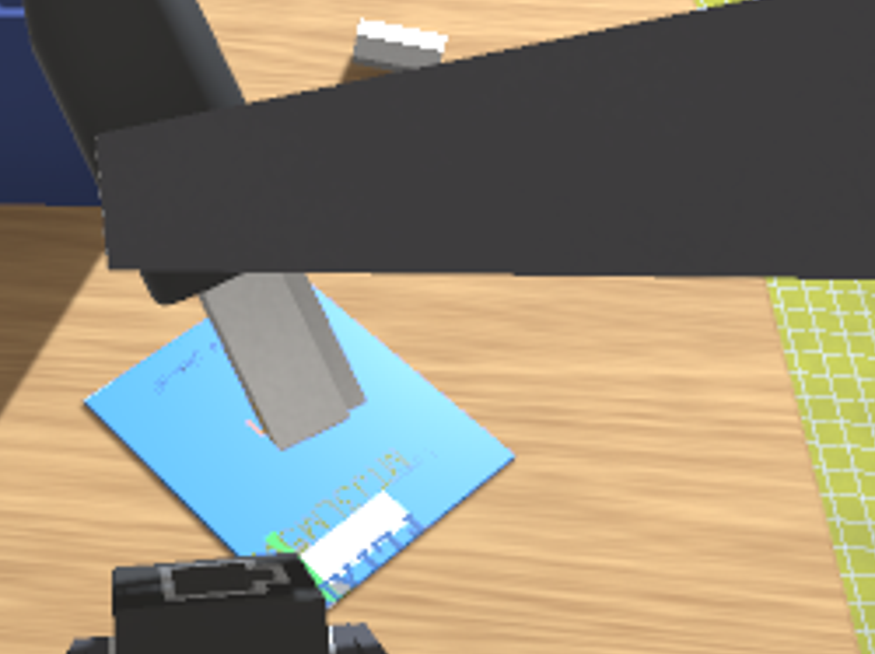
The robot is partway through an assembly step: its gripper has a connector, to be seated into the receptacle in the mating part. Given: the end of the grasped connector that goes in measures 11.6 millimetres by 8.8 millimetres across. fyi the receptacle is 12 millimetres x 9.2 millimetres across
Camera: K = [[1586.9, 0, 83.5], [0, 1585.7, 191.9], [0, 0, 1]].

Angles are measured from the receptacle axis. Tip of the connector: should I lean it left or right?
Left.
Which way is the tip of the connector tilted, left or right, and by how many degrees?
Right, 20 degrees
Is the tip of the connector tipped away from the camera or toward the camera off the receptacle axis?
Away
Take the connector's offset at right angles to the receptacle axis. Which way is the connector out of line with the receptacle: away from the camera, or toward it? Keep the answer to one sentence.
It is out of line toward the camera.
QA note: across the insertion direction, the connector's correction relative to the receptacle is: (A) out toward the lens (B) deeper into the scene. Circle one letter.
B
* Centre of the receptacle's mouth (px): (211, 579)
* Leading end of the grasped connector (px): (305, 426)
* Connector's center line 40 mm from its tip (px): (106, 11)
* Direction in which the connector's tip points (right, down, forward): [0.43, 0.90, 0.00]
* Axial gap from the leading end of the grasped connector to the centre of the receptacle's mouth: 14 mm
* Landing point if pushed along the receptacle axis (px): (320, 583)
